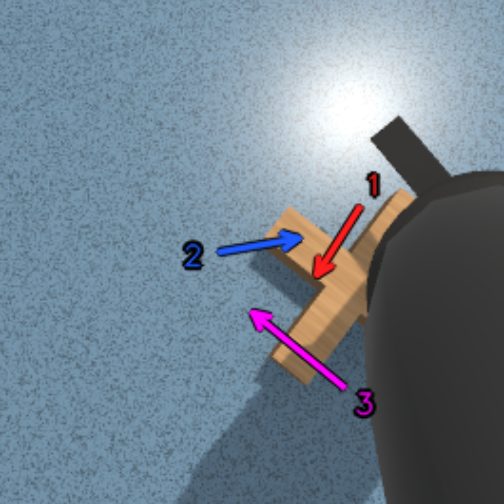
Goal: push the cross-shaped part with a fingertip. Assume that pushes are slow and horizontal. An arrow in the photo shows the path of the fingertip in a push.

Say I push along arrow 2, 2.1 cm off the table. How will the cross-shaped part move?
It slides, and turns clockwise by about 15° (seen from above).
